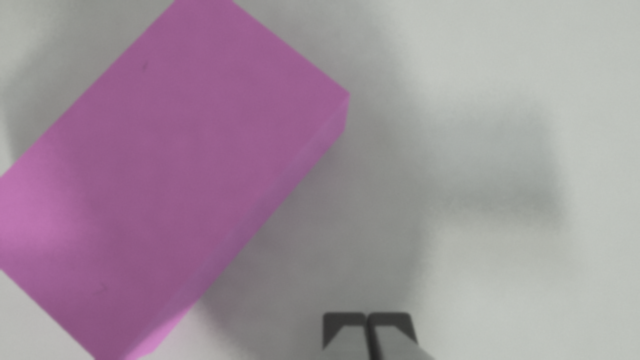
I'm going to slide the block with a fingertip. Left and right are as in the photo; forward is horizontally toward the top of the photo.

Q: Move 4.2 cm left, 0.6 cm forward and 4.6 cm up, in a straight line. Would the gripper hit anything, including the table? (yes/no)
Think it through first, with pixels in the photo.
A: Path of the gripper's tip: [366, 328] to [81, 311]
Height above the table: 0.5 cm to 5.0 cm
Nothing is in the way.
Answer: no
